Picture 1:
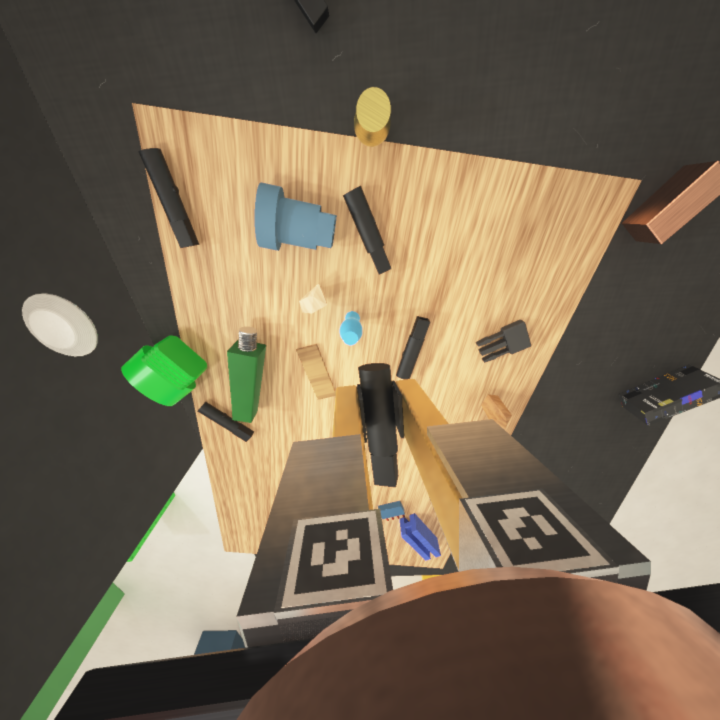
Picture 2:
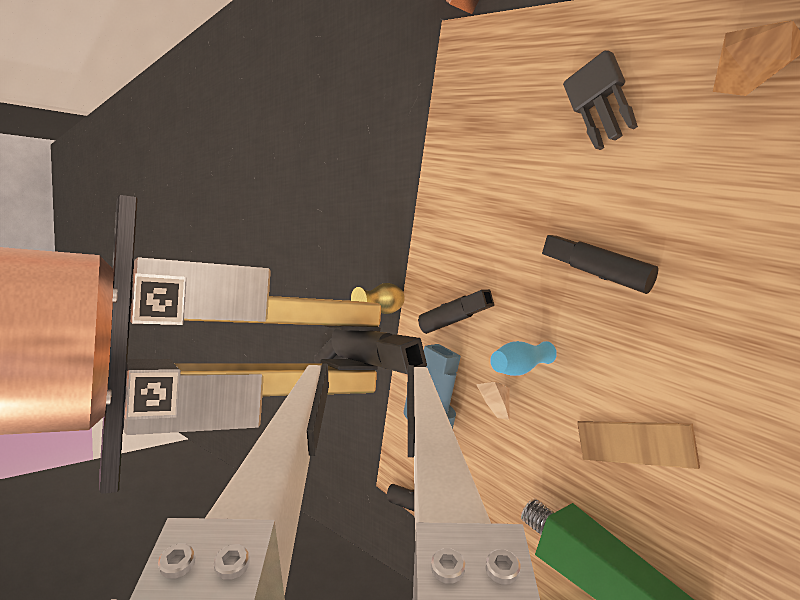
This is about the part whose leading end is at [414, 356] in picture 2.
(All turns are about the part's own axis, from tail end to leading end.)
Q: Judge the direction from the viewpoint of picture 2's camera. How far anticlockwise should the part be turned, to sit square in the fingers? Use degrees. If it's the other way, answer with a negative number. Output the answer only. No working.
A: -19
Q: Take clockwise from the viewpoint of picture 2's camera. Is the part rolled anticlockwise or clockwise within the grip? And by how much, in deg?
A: Anticlockwise, 19 degrees
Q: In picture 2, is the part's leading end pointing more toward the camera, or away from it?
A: Toward
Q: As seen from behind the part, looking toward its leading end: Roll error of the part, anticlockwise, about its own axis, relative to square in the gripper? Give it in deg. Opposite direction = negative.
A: -19
